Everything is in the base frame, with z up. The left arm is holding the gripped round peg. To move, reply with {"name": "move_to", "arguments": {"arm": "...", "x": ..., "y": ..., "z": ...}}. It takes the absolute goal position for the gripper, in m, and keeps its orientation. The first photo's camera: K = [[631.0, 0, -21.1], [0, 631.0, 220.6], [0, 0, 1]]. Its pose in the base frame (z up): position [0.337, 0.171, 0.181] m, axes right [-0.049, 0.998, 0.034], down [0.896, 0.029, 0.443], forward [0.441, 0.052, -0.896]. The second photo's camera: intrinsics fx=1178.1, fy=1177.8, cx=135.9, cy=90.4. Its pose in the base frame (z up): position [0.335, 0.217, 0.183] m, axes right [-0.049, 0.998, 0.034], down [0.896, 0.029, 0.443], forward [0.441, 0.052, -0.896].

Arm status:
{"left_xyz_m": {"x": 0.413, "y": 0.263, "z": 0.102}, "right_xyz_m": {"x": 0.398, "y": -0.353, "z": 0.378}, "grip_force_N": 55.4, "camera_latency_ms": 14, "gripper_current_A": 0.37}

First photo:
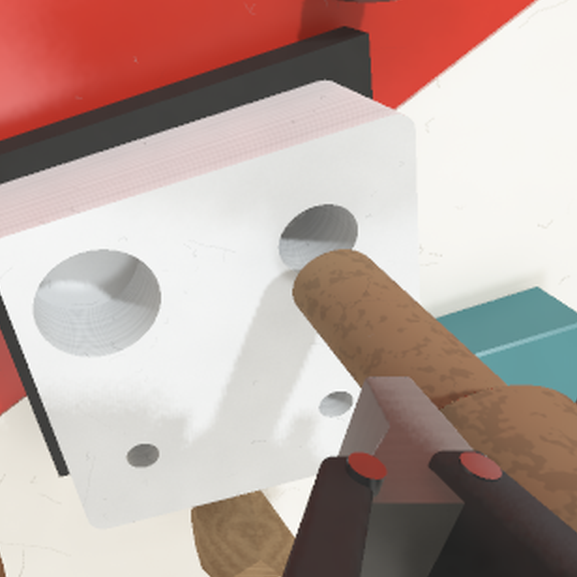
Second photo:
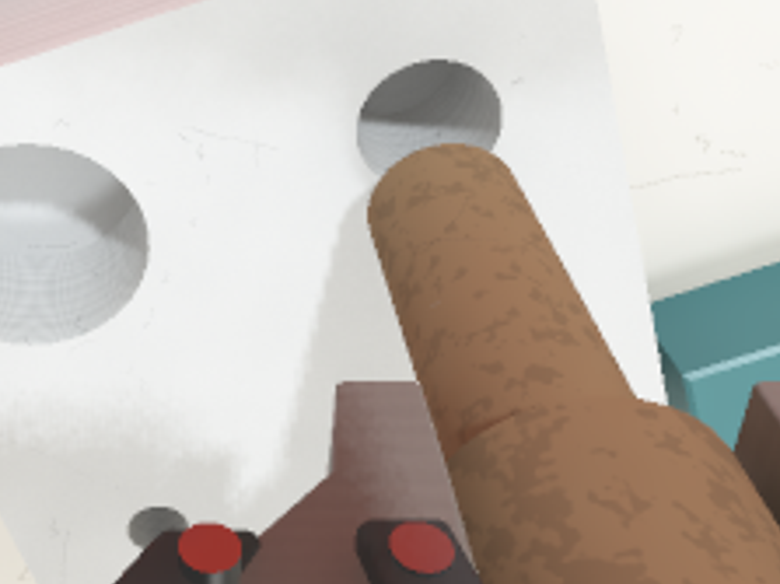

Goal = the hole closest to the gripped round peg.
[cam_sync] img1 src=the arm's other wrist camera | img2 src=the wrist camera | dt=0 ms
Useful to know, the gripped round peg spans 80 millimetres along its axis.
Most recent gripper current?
0.37 A
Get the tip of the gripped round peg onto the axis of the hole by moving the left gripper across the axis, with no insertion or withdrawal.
{"name": "move_to", "arguments": {"arm": "left", "x": 0.407, "y": 0.263, "z": 0.102}}
